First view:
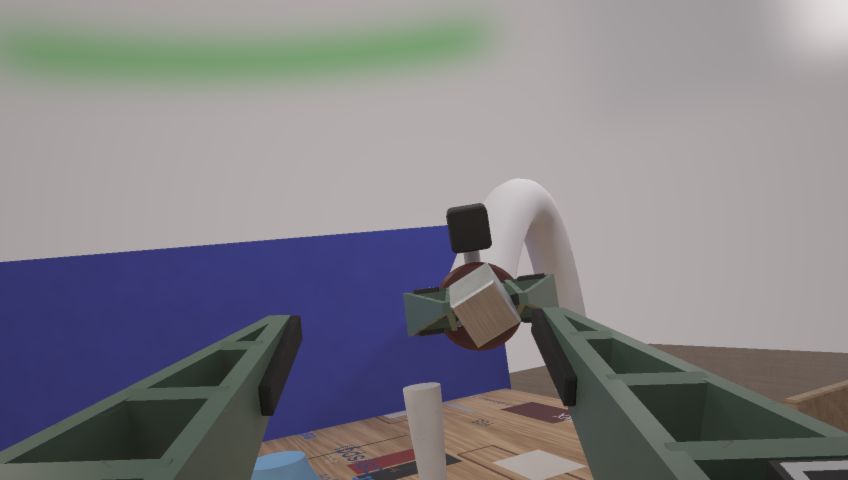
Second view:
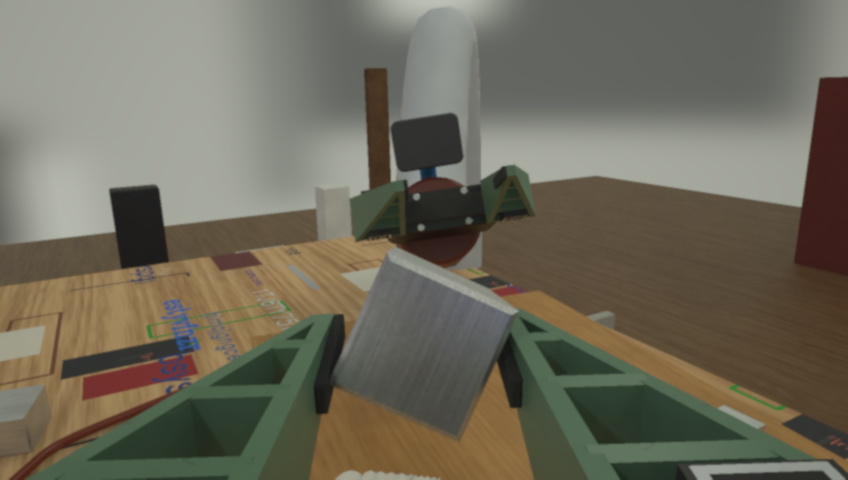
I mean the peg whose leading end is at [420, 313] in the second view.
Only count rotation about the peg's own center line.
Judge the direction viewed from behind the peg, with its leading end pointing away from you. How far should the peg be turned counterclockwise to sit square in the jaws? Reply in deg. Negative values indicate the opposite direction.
26
